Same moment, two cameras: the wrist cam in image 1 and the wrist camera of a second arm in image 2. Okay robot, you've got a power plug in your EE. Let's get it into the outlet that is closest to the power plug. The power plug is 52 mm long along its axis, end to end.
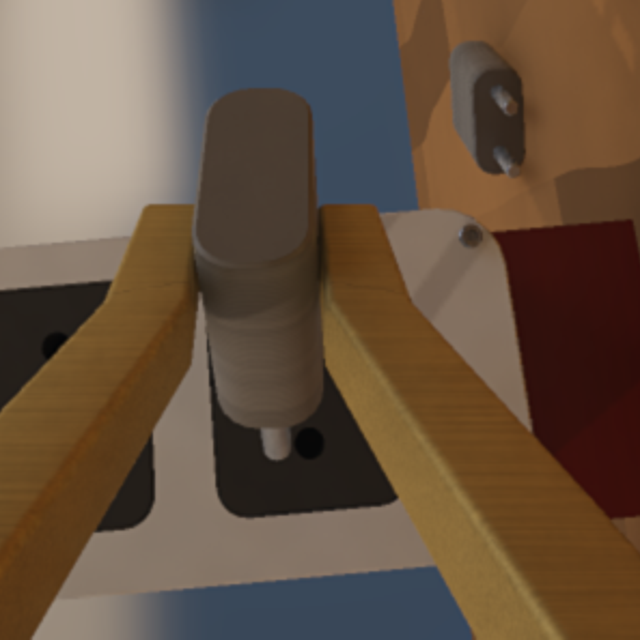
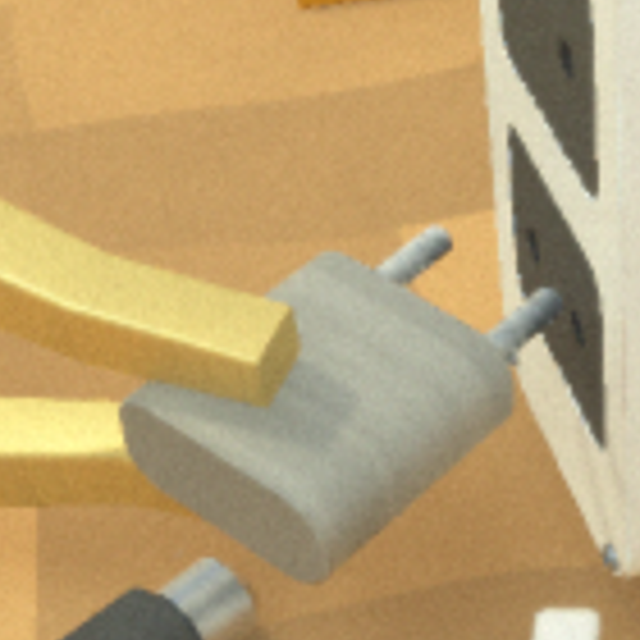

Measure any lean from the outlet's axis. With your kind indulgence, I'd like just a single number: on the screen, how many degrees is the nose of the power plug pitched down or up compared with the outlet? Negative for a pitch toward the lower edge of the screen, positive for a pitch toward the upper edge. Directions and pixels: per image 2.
+21°
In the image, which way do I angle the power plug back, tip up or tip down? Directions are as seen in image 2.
Tip down
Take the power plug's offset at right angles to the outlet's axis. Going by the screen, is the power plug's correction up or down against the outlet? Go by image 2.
The correction is down on the screen.
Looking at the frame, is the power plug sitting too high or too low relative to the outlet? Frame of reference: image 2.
Too high
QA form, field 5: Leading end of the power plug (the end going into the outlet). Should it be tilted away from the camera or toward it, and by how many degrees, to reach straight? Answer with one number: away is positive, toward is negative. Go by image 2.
-27°
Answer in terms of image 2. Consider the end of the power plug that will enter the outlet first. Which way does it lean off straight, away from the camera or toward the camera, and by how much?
Away from the camera, 27°
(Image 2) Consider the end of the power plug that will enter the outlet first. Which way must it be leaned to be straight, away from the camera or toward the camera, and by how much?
Toward the camera, 27°
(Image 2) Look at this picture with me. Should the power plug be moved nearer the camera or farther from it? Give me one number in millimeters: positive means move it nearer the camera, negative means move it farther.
-1.6 mm
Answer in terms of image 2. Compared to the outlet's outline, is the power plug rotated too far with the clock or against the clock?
with
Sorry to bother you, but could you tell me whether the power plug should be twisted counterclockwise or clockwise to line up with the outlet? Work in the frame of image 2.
Counterclockwise
